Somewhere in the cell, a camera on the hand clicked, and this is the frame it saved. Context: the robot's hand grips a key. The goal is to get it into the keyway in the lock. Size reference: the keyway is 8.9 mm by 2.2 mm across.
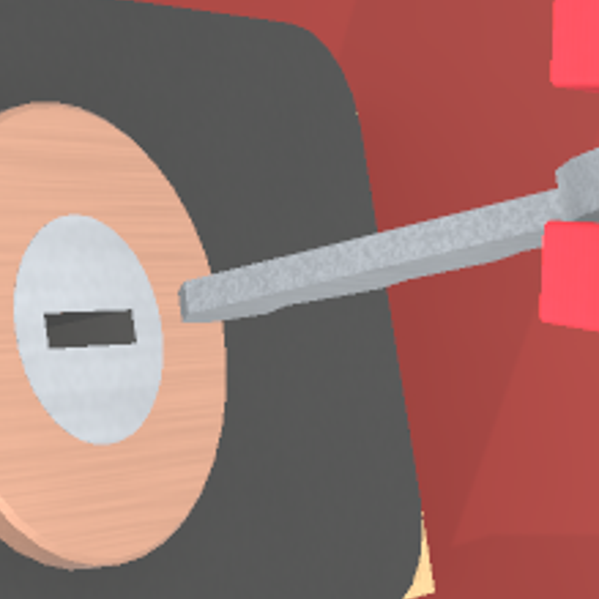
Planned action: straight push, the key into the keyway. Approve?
Not yet. Tilt the key's rear end 2.7° away from the camera, pivoting on its tip. Twist it 2.1° counterclockwise, as seen from its rear end. Then guide it straight in.
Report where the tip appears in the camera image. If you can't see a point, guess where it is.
(193, 307)
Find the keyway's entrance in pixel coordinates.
(91, 328)
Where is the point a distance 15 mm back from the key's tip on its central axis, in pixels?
(393, 259)
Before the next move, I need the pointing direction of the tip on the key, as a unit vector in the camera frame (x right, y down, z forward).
[-0.79, 0.22, 0.57]
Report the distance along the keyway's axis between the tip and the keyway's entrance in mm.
8 mm
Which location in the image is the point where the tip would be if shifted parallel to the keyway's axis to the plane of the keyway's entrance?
(91, 328)
